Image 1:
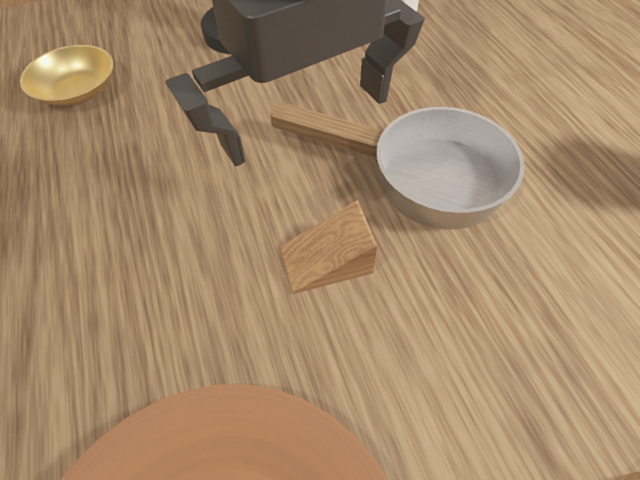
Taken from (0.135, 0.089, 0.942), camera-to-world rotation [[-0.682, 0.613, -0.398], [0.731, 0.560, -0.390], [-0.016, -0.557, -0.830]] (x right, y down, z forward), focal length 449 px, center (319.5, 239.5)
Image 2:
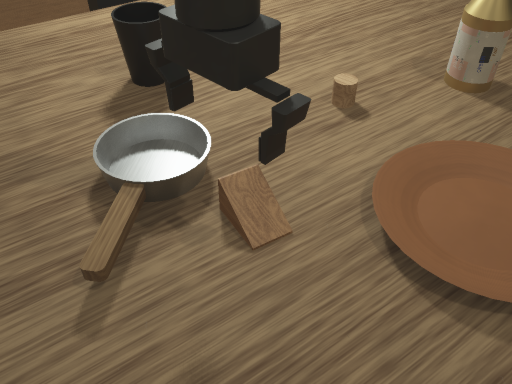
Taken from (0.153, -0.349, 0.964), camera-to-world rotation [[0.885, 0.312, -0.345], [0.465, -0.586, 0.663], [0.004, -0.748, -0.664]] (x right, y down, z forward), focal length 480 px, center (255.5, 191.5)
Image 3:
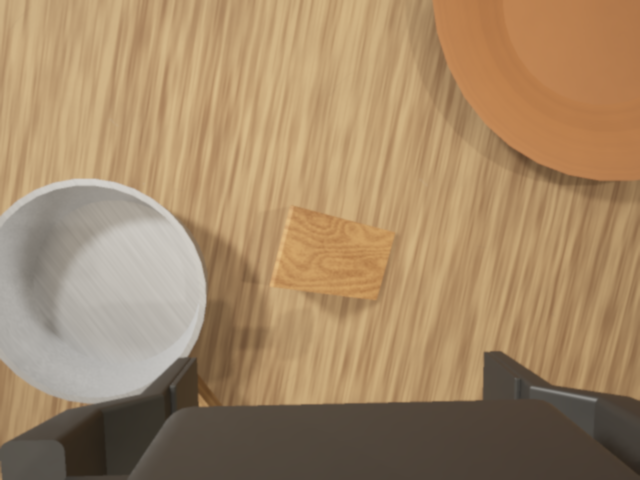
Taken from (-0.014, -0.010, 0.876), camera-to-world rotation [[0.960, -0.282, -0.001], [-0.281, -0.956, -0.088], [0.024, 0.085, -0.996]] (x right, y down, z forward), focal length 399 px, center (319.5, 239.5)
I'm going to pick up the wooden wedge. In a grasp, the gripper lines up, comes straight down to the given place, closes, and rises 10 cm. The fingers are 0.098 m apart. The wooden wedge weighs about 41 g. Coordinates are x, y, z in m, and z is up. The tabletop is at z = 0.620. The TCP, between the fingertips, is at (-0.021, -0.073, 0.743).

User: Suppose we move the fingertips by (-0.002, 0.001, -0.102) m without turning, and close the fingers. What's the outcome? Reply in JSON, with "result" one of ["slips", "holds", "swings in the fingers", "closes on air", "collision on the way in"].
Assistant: {"result": "slips"}

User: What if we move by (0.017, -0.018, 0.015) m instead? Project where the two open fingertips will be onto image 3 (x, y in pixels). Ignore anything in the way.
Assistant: (257, 450) and (569, 442)

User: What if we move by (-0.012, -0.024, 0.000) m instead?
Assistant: (186, 464) and (466, 456)

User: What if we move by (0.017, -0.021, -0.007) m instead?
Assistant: (267, 421) and (533, 414)

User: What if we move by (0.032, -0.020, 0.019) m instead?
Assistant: (305, 449) and (627, 441)
